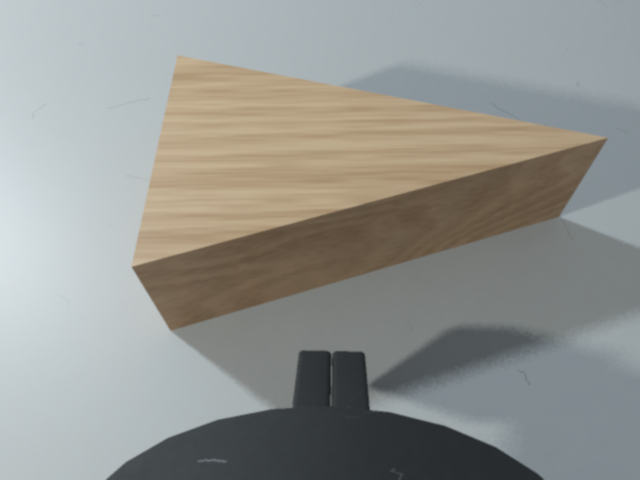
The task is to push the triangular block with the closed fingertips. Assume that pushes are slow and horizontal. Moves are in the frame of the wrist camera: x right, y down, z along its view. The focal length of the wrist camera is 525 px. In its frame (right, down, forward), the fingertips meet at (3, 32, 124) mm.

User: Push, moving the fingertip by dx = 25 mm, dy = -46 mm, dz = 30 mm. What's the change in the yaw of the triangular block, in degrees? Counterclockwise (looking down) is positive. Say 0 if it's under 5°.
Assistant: 23

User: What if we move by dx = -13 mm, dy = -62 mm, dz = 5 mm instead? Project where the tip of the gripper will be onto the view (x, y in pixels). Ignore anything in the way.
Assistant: (278, 118)

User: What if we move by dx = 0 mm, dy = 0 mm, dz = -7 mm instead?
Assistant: (332, 383)

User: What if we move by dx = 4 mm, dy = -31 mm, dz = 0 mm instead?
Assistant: (348, 245)

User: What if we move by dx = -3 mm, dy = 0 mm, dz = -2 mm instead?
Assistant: (318, 377)

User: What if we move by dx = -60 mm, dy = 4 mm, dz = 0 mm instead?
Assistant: (79, 390)

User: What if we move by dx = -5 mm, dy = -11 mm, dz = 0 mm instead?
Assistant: (310, 330)
